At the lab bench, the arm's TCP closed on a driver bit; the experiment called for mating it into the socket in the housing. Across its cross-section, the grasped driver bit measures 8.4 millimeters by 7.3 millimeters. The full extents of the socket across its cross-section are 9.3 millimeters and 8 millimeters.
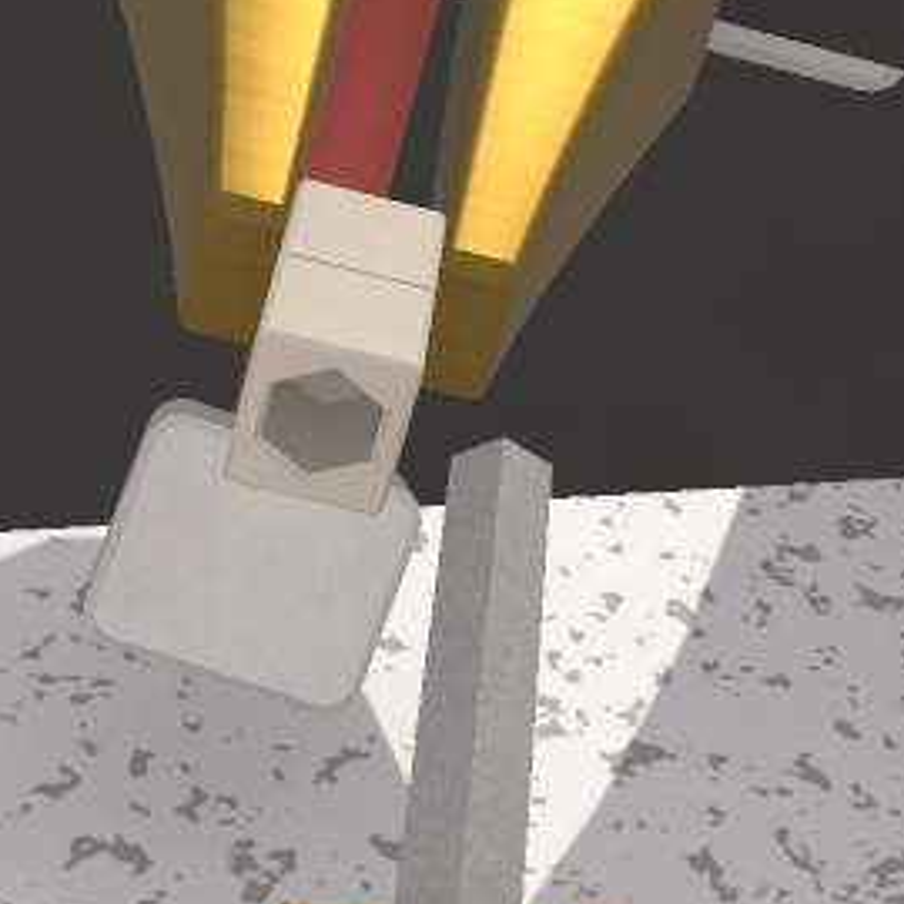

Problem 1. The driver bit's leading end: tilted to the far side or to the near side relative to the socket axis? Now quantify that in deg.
0.0°
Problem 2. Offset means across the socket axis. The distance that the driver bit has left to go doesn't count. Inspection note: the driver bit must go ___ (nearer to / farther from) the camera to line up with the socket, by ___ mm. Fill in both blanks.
Nearer to, 1.9 mm
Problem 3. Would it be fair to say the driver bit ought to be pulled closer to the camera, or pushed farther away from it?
pulled
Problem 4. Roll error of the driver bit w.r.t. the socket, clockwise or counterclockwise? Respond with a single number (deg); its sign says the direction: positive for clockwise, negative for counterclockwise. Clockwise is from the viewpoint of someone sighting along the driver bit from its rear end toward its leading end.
-9.7
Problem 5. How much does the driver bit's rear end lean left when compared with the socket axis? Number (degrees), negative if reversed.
-0.1
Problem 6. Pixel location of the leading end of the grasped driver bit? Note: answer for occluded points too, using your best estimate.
(499, 481)
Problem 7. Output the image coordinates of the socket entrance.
(320, 426)
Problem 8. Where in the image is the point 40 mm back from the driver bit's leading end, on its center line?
(462, 860)
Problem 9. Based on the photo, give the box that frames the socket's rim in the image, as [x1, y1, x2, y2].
[261, 375, 380, 476]
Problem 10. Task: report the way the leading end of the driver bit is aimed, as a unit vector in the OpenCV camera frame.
[-0.02, -0.48, 0.88]
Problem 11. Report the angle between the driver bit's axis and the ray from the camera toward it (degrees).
34.2°
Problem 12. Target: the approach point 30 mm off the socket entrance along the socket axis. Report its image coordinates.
(264, 688)
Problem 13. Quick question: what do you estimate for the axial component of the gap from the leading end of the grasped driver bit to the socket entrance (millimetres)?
0.8 mm
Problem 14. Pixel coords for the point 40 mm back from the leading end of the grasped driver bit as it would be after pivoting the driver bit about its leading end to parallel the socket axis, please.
(461, 860)
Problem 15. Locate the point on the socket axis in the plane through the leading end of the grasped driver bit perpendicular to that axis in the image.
(319, 432)
